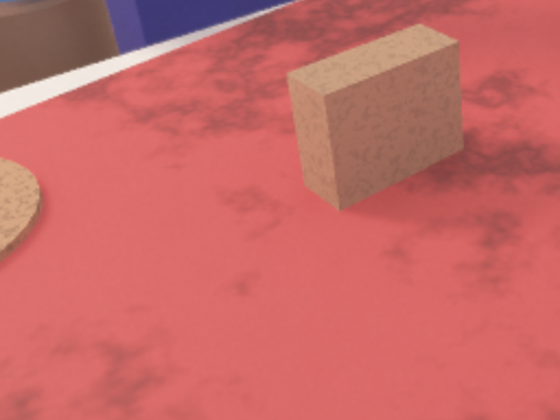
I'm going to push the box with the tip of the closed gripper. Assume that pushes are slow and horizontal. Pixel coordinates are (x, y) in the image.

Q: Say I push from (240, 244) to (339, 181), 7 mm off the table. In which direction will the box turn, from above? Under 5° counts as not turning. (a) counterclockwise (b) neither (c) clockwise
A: b

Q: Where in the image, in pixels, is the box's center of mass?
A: (381, 113)

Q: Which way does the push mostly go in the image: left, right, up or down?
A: right
